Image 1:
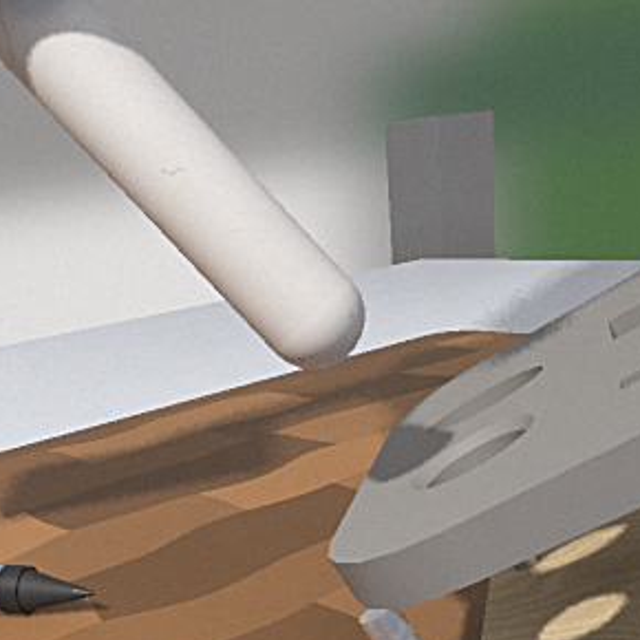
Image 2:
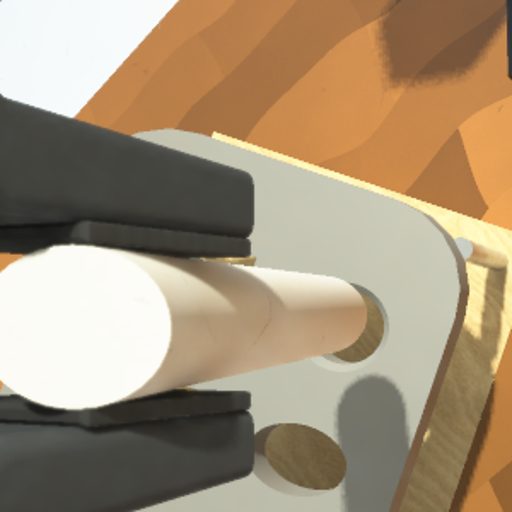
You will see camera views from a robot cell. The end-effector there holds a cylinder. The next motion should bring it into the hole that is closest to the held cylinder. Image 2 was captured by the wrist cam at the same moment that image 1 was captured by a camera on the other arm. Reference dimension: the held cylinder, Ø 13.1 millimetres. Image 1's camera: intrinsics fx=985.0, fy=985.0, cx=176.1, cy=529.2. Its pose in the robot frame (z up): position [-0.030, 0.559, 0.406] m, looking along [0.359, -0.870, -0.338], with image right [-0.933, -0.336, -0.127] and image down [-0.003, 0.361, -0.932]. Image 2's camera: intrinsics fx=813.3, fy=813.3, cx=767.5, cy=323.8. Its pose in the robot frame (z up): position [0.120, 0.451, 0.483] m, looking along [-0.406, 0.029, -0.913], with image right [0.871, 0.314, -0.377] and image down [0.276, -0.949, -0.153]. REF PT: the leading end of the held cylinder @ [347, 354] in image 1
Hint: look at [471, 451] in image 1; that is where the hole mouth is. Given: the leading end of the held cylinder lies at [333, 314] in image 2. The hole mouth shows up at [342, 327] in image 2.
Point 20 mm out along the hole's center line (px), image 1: [391, 323]
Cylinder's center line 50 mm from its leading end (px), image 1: [76, 63]
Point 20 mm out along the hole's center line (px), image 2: [292, 327]
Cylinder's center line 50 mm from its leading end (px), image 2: [224, 319]
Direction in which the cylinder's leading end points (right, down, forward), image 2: [-0.26, -0.02, 0.97]
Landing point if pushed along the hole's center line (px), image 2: [378, 316]
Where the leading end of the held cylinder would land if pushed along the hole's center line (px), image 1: [428, 482]

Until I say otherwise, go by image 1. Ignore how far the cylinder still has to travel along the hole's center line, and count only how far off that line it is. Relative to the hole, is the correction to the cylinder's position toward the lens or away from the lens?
Away from the lens

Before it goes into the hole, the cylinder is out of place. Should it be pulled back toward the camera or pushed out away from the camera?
Pushed out

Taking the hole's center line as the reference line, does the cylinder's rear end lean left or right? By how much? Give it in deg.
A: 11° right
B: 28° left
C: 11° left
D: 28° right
C

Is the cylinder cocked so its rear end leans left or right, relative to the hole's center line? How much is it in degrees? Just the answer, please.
Left, 11°

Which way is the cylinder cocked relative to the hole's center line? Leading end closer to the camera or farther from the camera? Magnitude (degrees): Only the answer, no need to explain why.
Closer, 1°

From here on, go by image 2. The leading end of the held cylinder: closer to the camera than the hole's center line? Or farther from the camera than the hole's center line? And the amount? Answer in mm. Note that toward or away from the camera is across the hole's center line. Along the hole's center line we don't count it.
Closer, 6.9 mm

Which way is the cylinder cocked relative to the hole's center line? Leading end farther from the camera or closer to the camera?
Farther

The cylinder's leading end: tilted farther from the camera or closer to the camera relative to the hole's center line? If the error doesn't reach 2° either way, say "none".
Farther

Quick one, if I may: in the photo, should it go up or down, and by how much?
Down, 2.3 mm

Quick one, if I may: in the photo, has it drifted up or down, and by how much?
Up, 2.3 mm
